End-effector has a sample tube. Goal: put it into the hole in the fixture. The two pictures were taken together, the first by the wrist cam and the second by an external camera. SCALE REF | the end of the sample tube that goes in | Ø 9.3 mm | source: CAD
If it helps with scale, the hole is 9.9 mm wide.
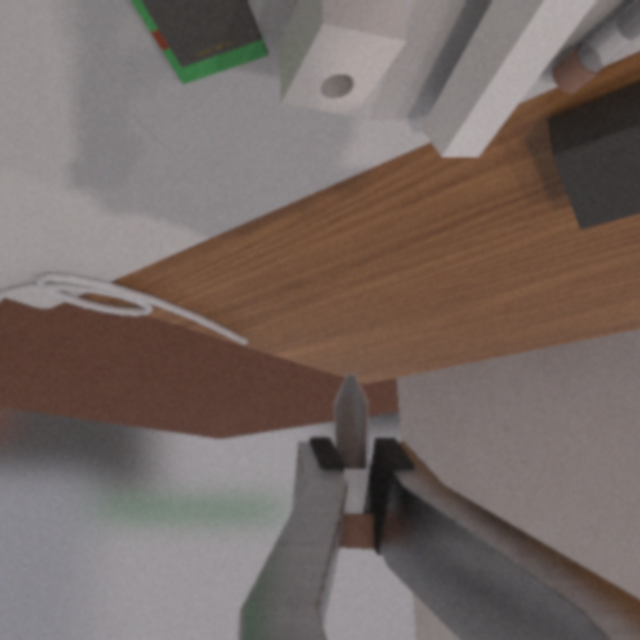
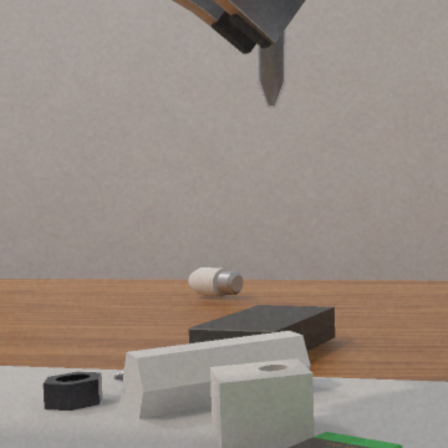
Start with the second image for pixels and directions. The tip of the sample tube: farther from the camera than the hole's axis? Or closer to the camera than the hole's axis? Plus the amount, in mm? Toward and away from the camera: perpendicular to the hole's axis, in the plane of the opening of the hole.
Farther, 0.7 mm

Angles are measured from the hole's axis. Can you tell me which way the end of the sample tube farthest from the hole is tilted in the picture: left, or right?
Right

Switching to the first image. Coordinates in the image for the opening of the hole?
[337, 86]

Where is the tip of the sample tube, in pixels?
[351, 373]

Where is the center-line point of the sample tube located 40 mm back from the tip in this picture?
[351, 523]

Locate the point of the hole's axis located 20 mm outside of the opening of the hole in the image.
[340, 145]

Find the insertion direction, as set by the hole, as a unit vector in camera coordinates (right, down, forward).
[0.00, -0.98, 0.21]

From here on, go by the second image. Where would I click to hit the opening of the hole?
[273, 367]

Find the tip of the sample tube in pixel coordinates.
[271, 108]

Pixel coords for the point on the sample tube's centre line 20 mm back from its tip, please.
[271, 47]

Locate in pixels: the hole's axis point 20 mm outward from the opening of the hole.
[271, 310]

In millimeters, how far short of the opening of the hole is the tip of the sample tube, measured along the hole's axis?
88.6 mm

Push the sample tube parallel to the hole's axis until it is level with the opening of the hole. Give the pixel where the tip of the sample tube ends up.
[278, 367]

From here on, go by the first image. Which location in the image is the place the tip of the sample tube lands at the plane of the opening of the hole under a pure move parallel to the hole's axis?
[335, 91]
